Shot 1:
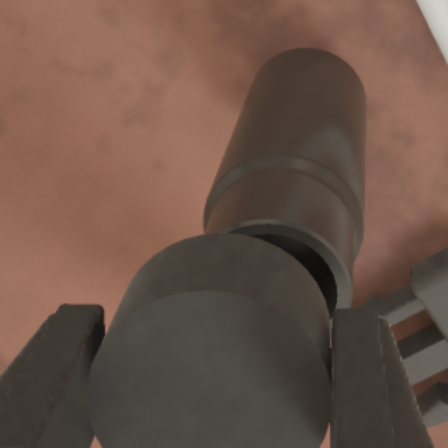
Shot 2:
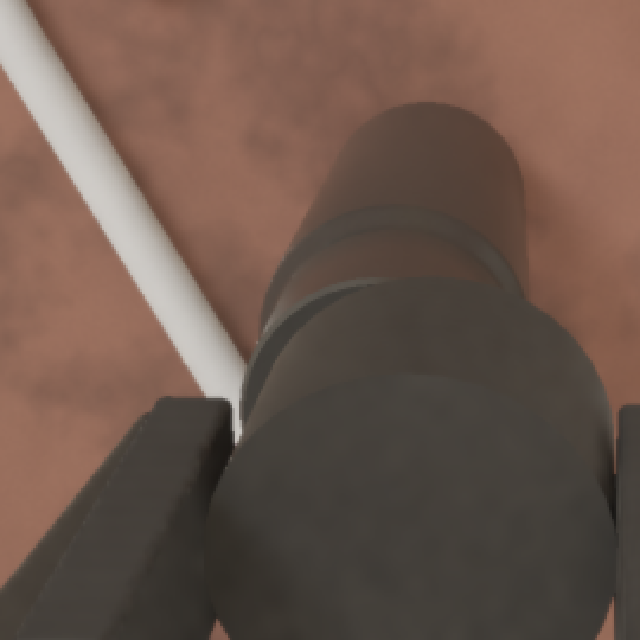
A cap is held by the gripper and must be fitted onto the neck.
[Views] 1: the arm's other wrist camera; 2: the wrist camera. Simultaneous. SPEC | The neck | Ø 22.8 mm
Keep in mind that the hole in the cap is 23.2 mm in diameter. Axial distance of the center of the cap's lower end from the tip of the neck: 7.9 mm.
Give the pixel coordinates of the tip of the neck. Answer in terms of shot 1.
(270, 293)
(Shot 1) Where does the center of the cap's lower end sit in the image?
(224, 330)
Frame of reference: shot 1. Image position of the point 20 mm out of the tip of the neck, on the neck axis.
(251, 387)
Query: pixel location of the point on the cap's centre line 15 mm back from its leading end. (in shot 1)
(211, 395)
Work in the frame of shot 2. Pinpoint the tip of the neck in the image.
(378, 411)
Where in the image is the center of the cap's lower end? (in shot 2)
(436, 440)
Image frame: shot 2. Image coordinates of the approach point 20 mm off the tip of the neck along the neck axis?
(353, 521)
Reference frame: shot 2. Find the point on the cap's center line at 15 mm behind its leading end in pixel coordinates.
(413, 550)
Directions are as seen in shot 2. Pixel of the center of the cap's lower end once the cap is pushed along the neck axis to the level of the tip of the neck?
(440, 402)
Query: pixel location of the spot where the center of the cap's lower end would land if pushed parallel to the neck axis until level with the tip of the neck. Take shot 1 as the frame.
(233, 296)
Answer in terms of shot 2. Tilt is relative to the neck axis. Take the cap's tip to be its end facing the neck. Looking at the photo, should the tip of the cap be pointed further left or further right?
It should be pointed further left.
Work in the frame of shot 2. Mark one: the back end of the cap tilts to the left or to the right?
left
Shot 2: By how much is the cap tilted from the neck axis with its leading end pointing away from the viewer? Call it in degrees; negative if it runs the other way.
-6.7
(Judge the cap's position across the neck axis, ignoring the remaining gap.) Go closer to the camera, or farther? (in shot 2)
Farther.
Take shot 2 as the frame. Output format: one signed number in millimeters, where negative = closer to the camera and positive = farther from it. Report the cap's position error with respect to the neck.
-1.6
